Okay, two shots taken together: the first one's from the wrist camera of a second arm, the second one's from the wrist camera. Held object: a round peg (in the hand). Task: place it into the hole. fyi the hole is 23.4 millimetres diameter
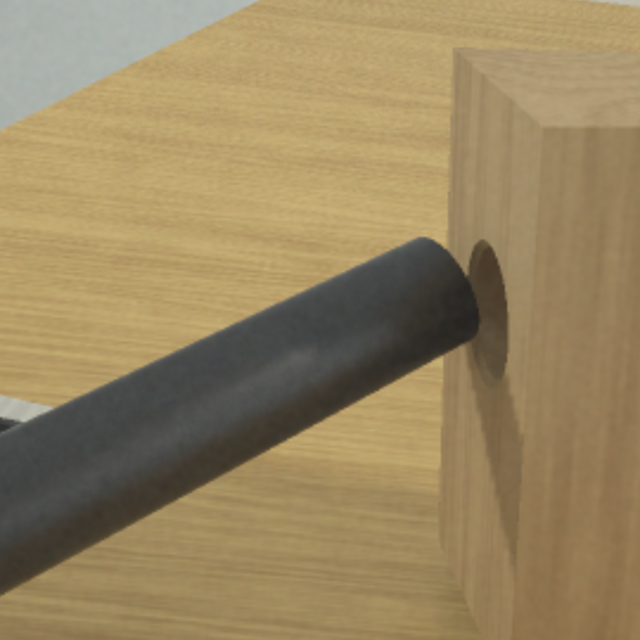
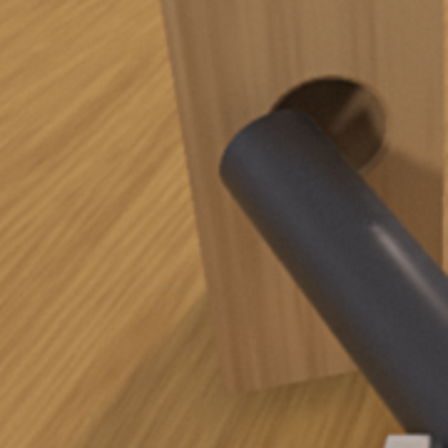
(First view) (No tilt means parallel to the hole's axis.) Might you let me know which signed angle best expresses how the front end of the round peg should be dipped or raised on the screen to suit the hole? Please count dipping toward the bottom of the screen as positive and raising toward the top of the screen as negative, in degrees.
+21.2°

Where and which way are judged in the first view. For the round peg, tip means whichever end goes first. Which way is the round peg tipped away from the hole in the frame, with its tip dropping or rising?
rising

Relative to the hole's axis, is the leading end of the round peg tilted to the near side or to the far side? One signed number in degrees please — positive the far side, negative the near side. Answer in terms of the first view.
15.0

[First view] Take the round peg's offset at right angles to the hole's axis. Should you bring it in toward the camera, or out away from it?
In toward the camera

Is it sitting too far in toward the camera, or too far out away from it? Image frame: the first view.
Too far out away from it

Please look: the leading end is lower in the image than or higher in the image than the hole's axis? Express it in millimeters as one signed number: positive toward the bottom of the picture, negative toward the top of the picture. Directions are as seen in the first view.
-4.8
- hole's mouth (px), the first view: (486, 314)
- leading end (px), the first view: (442, 289)
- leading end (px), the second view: (269, 153)
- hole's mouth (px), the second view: (329, 133)
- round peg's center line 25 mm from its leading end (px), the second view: (338, 238)
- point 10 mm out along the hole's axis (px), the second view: (337, 159)
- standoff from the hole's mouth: 4.6 mm
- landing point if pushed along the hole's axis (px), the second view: (267, 141)
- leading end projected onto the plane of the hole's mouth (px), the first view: (468, 288)
